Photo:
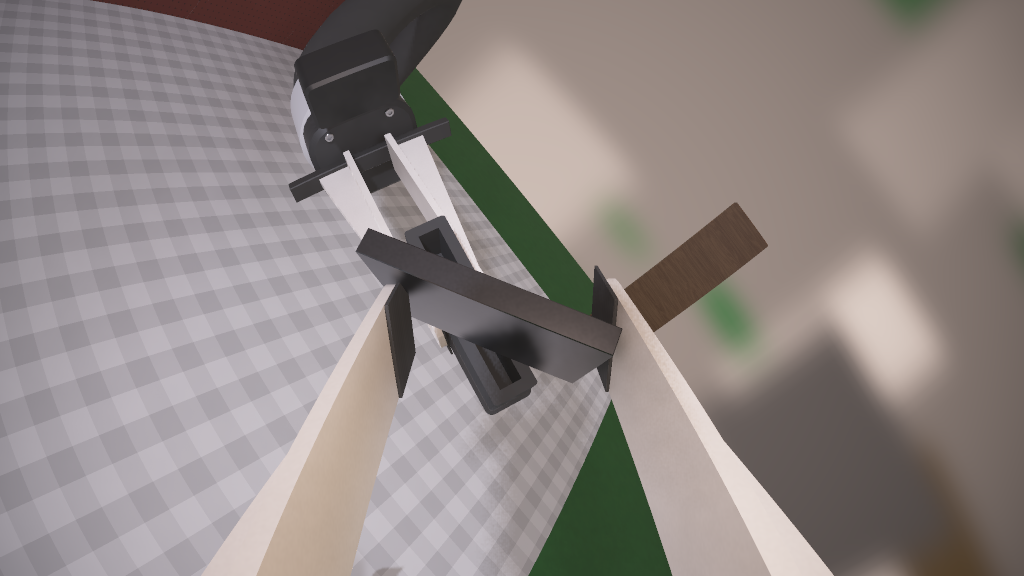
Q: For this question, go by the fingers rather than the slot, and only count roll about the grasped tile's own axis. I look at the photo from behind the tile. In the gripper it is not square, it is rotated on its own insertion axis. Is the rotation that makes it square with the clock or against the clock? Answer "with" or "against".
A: against
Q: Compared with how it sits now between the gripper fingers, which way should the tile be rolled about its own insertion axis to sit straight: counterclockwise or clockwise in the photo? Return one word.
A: counterclockwise
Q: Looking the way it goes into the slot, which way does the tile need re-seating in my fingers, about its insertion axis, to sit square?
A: Counterclockwise
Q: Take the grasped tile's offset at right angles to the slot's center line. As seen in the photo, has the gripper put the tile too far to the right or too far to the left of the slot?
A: It has put it too far to the right.
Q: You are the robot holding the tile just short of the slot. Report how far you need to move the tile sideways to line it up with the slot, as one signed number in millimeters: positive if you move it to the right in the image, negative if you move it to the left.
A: -8 mm
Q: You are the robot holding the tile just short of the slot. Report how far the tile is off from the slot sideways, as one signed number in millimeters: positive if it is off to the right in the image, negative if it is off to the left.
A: +8 mm
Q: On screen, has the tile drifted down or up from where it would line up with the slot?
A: Down
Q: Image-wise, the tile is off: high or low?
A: Low
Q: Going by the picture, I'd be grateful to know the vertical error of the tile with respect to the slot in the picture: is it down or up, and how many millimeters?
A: Down, 12 mm
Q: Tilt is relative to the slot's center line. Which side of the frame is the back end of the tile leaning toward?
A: Left
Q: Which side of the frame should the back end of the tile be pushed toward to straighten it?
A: Right
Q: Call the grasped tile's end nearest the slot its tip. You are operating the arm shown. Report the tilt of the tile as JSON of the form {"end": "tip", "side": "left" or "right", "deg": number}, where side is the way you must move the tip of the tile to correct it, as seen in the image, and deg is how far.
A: {"end": "tip", "side": "left", "deg": 5}
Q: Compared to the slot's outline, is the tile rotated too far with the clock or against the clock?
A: against
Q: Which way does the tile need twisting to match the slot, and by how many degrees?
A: Clockwise, 38°
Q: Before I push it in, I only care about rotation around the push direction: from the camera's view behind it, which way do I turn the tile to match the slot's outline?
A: Clockwise
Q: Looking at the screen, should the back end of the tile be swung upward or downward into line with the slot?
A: upward
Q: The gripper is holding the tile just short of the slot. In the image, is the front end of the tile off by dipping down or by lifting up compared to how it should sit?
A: up
